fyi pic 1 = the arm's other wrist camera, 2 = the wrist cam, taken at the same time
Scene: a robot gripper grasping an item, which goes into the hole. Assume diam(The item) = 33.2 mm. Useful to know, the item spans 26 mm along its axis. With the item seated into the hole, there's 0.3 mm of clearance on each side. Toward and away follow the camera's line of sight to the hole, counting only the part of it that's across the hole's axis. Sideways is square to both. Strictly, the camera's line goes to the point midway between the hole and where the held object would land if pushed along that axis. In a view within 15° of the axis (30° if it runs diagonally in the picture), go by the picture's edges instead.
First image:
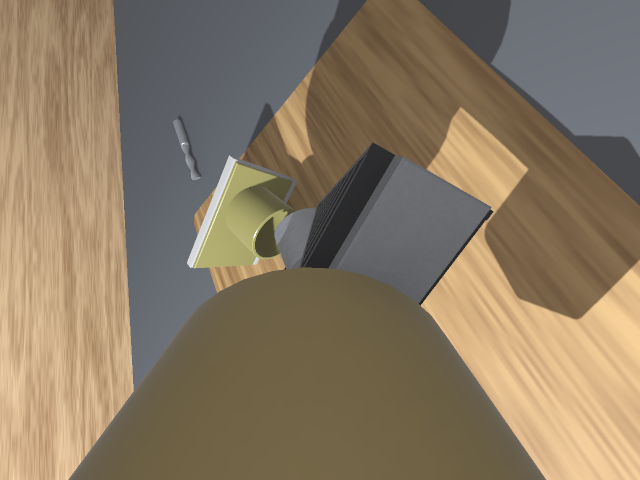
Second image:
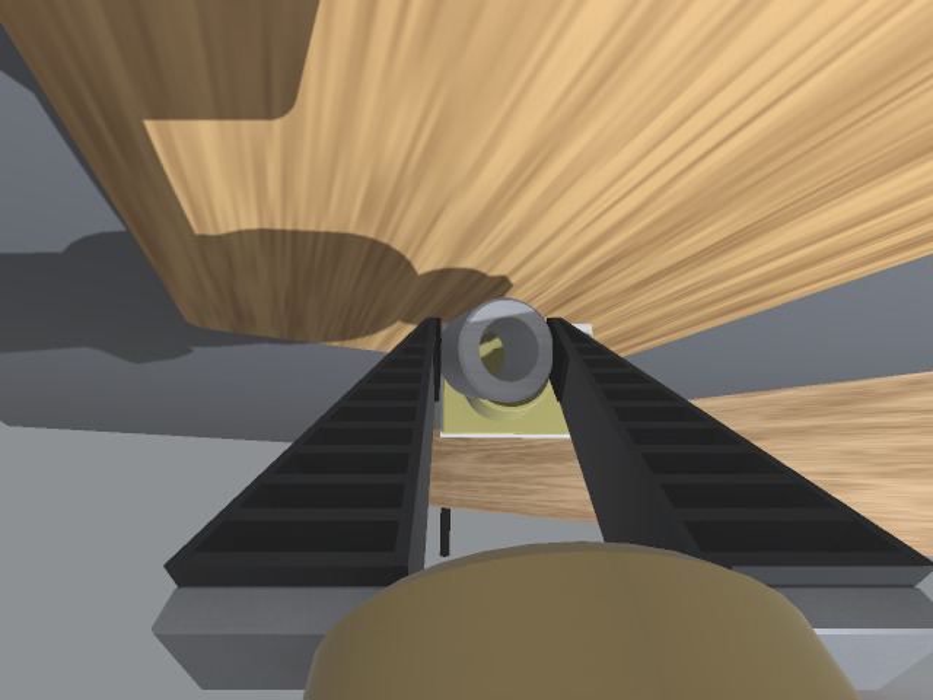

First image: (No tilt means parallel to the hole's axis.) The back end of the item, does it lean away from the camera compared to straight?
No
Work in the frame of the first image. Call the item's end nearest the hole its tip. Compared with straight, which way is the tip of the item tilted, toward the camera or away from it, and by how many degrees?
Away from the camera, 5°
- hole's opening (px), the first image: (278, 235)
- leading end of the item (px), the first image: (302, 229)
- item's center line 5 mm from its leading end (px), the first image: (304, 235)
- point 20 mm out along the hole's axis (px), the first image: (298, 253)
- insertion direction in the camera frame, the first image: [-0.67, -0.55, 0.50]
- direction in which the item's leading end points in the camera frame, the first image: [-0.35, -0.75, 0.56]
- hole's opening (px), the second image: (509, 366)
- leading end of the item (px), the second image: (479, 354)
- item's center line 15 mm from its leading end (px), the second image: (495, 351)
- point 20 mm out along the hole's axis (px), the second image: (516, 351)
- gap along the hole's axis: 13.2 mm
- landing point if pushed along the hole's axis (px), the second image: (477, 364)
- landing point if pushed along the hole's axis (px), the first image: (287, 217)
